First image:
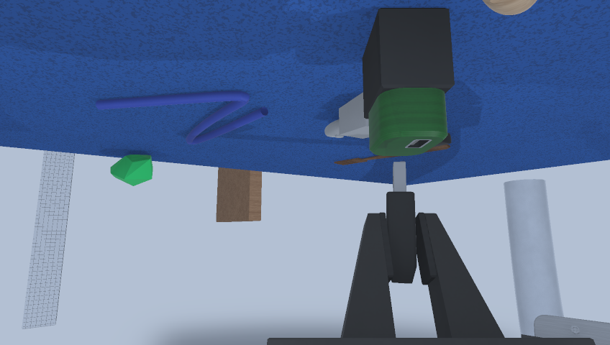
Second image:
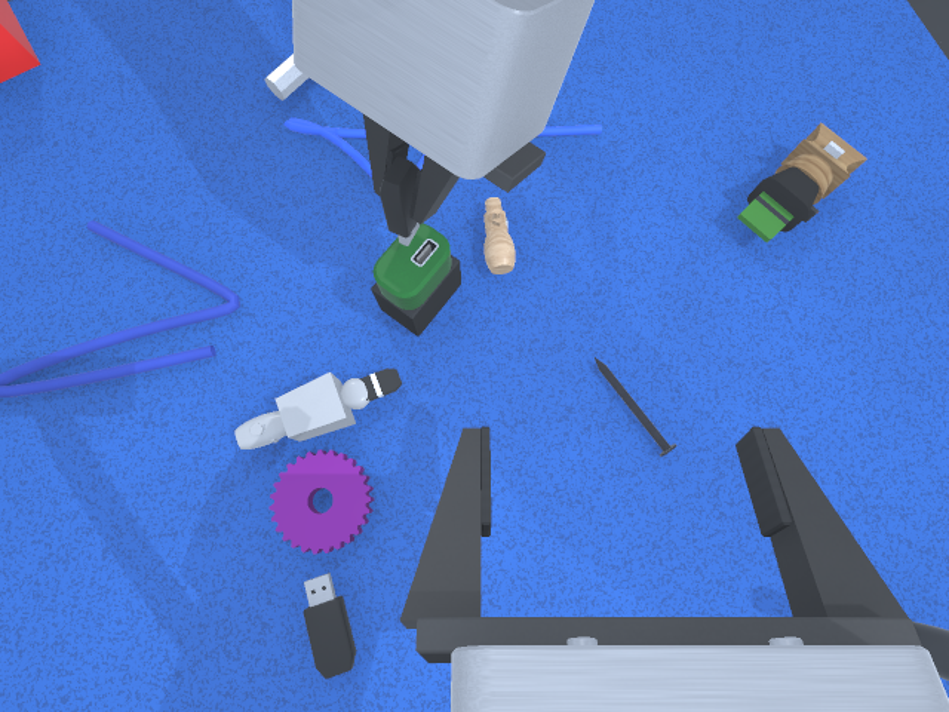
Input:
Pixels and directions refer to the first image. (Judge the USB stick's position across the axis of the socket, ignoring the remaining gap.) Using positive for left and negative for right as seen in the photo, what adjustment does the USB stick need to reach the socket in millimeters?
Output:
-8 mm
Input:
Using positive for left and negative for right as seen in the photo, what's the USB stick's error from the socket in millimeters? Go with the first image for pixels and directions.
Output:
+8 mm
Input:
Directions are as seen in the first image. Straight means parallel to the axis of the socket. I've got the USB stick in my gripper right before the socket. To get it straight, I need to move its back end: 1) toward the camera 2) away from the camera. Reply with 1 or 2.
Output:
2
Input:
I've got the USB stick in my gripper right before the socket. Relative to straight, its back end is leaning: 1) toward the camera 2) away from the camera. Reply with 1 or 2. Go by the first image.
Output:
1
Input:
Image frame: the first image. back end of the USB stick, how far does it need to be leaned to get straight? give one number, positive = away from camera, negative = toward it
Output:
+5°
